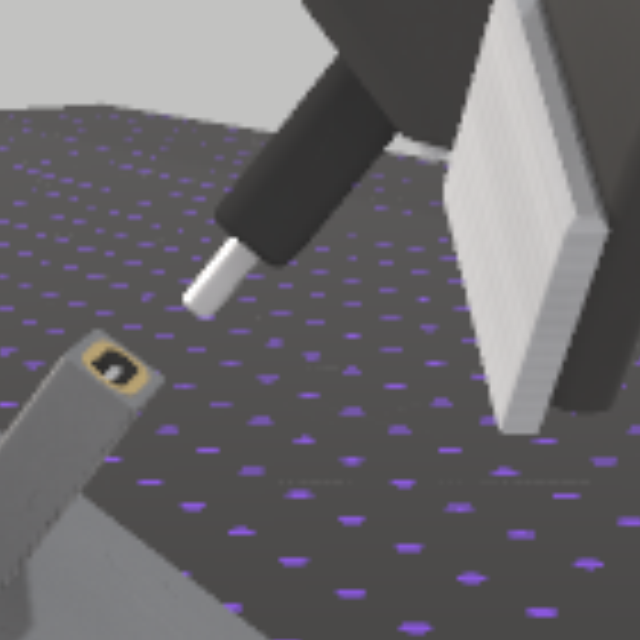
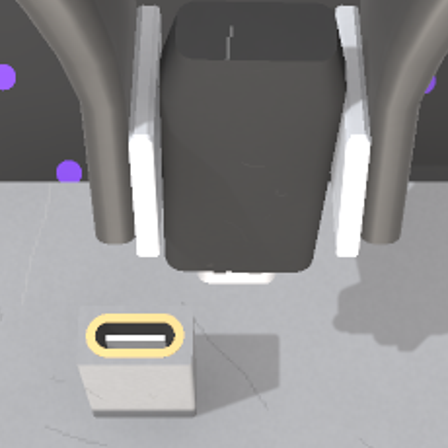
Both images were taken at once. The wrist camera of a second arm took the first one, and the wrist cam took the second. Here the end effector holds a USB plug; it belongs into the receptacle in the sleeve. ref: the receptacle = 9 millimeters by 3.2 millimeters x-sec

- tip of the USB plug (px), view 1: [201, 301]
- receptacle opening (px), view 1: [115, 367]
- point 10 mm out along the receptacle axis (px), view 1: [188, 270]
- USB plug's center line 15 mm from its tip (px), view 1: [327, 145]
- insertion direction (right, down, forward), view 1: [-0.54, 0.77, 0.34]
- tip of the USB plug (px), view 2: [236, 273]
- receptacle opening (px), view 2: [135, 335]
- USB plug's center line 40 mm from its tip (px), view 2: [253, 65]
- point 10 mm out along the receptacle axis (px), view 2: [129, 303]
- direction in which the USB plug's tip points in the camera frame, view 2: [-0.03, 0.45, 0.89]
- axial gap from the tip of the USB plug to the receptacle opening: 11.3 mm
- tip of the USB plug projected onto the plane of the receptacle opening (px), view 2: [236, 311]
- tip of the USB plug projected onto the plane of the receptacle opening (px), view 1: [114, 417]
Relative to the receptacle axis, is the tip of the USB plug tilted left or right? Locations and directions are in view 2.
left
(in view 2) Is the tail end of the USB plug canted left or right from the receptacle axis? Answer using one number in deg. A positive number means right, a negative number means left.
1.8
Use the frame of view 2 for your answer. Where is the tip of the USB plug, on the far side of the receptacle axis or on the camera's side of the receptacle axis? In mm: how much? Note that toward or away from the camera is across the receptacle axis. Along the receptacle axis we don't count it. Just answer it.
far side, 1.8 mm
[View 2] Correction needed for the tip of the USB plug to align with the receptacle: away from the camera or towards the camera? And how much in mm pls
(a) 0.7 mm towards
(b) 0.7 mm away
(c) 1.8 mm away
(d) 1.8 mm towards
d
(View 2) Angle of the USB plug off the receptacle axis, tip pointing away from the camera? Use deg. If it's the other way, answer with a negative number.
-1.7
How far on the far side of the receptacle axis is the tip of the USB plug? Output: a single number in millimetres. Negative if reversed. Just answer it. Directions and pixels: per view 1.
-11.5
